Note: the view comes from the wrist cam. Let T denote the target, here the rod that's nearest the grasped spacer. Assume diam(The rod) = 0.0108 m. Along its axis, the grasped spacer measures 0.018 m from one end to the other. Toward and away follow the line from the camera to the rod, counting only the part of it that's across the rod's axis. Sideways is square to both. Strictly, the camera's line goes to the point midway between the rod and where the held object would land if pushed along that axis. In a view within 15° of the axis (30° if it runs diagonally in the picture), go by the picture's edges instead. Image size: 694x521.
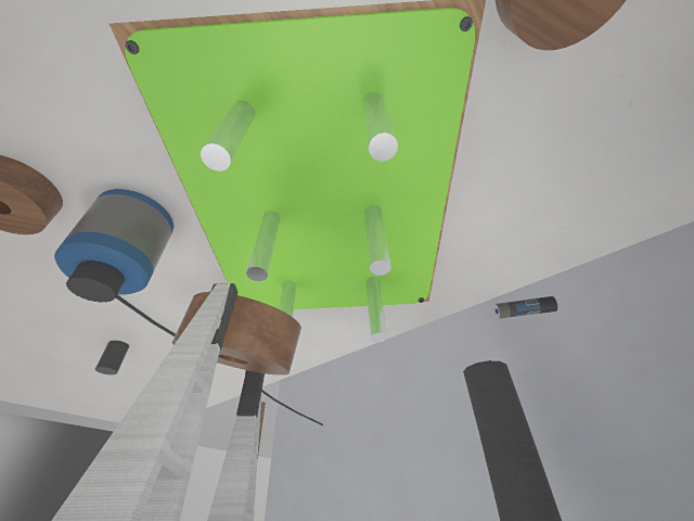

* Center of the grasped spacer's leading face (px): [248, 315]
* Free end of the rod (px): [257, 274]
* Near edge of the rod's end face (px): [258, 267]
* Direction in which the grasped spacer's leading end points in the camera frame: [0.19, -0.85, 0.48]
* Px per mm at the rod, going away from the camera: 1.3
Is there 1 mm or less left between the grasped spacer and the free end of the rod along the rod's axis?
No
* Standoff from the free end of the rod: 33.5 mm
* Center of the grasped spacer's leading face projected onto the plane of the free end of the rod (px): [262, 260]
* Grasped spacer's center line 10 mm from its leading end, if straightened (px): [243, 336]
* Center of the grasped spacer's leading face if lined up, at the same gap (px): [242, 329]
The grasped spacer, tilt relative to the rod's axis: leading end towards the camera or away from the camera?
Towards
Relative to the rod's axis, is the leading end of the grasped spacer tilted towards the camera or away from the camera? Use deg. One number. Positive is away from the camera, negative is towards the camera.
-20.3
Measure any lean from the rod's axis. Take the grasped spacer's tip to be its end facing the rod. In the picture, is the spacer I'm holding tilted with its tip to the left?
No
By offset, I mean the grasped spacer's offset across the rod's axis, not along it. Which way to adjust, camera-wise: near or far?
Far.
